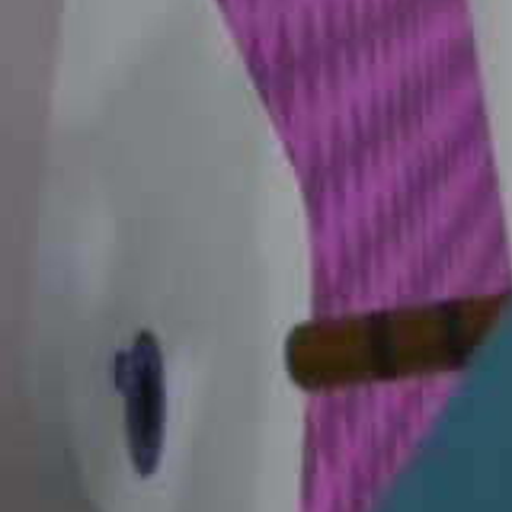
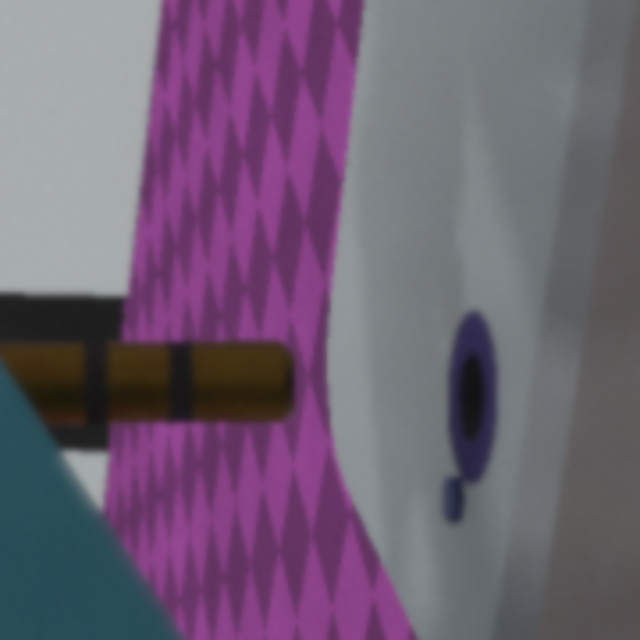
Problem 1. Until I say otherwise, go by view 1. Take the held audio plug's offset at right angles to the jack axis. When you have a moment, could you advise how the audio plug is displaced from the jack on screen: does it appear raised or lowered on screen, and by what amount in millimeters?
Raised, 1.9 mm
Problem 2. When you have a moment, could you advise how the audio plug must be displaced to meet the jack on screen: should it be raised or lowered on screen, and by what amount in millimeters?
Lowered, 1.9 mm
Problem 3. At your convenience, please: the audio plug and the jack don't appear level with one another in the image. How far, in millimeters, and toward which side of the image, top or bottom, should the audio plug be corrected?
Toward the bottom, 1.9 mm
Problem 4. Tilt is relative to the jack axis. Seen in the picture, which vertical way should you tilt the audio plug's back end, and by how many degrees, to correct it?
Down, 7°
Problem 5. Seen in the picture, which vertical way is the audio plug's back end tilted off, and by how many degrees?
Up, 7°
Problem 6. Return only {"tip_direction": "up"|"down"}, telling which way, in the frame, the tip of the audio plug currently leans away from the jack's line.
{"tip_direction": "down"}
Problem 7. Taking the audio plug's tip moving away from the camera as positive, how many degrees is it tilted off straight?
3°
